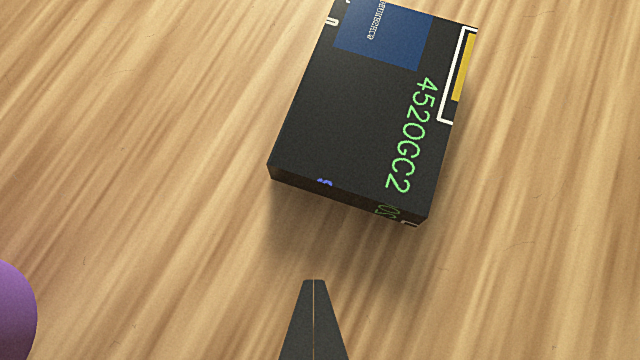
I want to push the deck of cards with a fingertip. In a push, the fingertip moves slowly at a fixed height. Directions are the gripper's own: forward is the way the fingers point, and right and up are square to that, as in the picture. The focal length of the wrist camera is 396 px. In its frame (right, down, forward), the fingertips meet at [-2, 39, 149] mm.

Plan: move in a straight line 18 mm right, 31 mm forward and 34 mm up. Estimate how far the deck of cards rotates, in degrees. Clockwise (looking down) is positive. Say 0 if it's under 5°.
0
